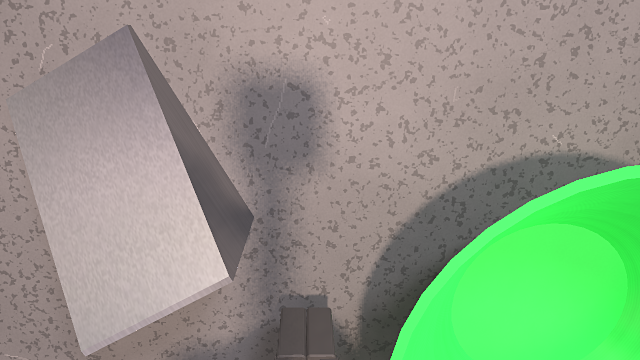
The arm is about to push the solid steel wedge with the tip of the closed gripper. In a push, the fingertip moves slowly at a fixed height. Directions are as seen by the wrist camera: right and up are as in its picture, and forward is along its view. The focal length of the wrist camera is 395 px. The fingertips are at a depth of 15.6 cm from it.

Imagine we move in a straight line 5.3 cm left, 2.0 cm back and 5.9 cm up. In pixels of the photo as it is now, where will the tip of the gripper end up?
(150, 181)

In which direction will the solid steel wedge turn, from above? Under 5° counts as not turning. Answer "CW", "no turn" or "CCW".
CCW
